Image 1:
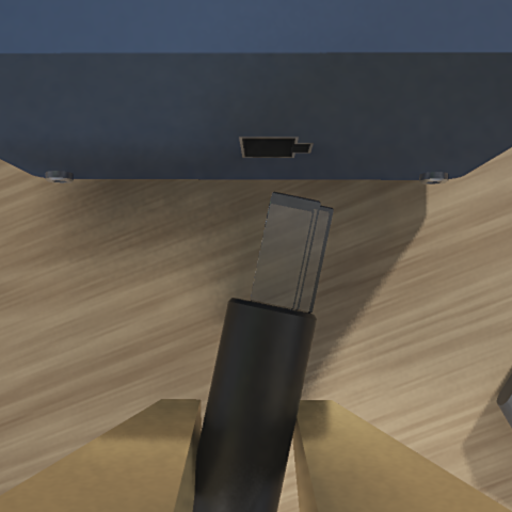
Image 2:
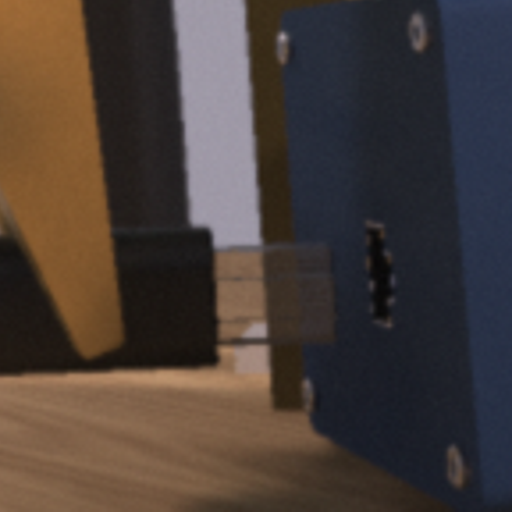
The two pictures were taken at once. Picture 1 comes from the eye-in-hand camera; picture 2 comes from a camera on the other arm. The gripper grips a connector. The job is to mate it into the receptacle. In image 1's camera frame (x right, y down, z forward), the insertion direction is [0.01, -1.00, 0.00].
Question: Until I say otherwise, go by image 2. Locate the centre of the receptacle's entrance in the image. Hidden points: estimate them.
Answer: (378, 273)

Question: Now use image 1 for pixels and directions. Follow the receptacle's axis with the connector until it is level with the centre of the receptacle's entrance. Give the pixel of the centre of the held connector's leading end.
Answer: (294, 150)

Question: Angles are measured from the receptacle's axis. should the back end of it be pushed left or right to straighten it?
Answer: right

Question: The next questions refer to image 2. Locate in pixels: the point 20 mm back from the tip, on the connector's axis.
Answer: (176, 297)

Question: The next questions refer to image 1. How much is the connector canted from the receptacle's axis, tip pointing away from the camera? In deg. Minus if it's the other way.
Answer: 1

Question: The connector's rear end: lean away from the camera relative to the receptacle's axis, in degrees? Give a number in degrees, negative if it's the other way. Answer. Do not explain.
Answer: -1

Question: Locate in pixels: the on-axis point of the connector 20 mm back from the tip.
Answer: (265, 340)

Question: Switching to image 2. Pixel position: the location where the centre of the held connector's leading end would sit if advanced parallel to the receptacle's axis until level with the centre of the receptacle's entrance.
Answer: (387, 287)

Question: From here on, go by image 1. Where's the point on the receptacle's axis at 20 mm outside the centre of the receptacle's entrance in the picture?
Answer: (267, 290)

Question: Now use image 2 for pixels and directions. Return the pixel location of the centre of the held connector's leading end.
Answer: (332, 291)

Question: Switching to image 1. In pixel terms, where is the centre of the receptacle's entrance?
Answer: (268, 147)

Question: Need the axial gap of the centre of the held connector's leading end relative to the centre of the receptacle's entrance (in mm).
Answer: 7.4

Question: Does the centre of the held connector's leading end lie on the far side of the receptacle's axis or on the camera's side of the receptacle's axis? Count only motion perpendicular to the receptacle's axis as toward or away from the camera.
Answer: far side

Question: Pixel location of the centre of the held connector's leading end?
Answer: (293, 202)

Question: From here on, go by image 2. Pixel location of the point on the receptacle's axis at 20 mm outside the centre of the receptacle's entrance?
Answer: (229, 284)
